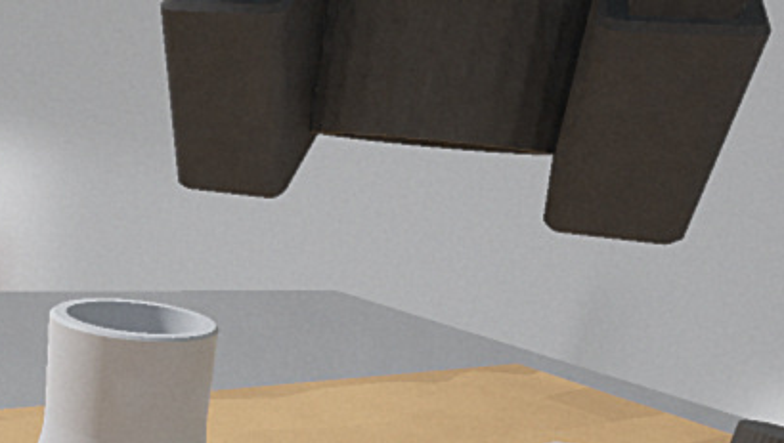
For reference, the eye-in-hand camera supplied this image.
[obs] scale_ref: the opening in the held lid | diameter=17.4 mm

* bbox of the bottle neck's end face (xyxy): [50, 297, 218, 338]
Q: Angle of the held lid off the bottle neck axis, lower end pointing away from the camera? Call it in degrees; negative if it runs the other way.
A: -1
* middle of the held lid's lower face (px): [428, 143]
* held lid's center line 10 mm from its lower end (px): [451, 17]
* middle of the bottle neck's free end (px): [135, 316]
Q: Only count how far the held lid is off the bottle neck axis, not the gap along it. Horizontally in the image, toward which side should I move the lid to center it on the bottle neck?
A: The left.
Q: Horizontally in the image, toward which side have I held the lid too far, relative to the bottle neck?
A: The right.
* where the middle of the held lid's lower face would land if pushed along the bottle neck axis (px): [384, 349]
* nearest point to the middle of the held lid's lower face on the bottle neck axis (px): [153, 108]
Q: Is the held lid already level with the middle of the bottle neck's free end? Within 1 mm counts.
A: no
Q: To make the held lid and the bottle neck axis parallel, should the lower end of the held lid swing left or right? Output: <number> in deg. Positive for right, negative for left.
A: -1
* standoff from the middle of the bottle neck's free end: 19.1 mm
